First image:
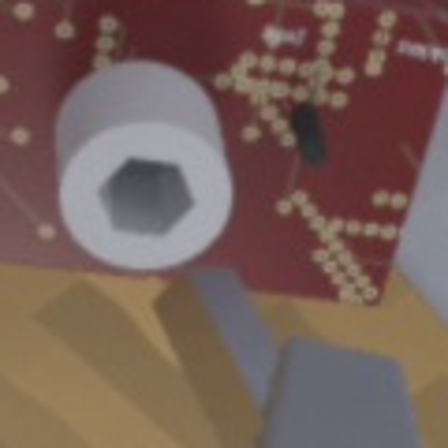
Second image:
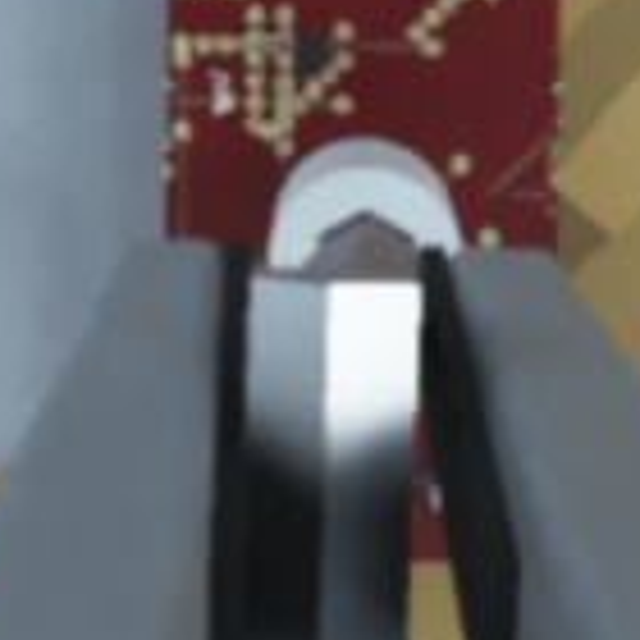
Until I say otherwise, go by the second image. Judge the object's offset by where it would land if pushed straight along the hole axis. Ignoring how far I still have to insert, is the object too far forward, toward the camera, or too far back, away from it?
It's too far forward.
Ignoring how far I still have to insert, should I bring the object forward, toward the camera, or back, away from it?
I should bring it back.
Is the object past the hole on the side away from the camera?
No
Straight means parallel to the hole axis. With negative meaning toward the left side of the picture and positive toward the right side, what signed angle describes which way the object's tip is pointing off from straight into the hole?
+2°
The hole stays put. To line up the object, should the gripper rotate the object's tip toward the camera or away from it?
Rotate the tip 11° toward the camera.
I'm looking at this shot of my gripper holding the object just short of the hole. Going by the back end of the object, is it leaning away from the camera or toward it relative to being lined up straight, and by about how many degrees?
Toward the camera, 11°
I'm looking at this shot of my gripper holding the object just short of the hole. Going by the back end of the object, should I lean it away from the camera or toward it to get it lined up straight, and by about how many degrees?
Away from the camera, 11°
